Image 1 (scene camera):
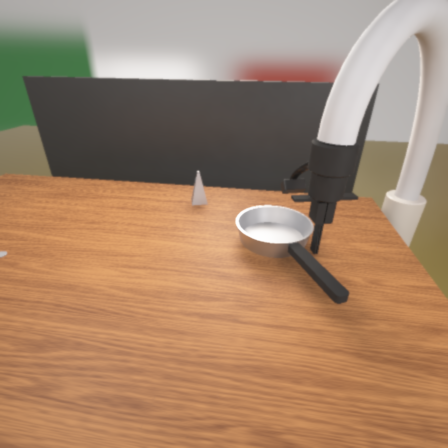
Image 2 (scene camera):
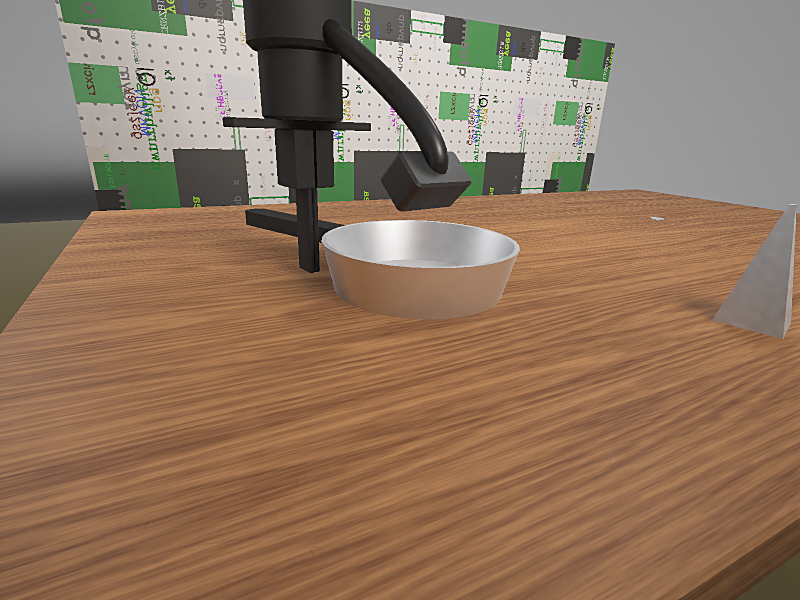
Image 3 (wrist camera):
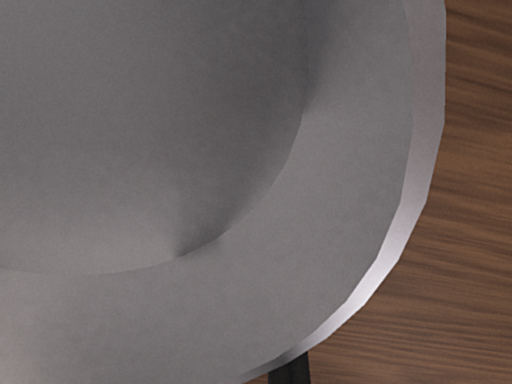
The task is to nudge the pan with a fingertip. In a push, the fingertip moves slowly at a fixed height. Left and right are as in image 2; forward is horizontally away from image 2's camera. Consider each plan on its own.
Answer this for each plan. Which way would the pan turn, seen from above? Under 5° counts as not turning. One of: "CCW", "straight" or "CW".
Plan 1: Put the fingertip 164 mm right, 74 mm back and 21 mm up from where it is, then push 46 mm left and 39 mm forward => straight
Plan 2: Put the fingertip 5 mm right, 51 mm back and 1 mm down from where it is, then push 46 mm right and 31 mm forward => straight
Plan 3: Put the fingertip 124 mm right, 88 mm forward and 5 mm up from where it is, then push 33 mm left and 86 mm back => CW
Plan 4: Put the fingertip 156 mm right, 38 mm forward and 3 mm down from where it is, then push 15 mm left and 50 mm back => CW
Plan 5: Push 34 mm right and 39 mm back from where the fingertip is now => CCW
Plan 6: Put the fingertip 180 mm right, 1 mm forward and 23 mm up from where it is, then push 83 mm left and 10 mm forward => CCW
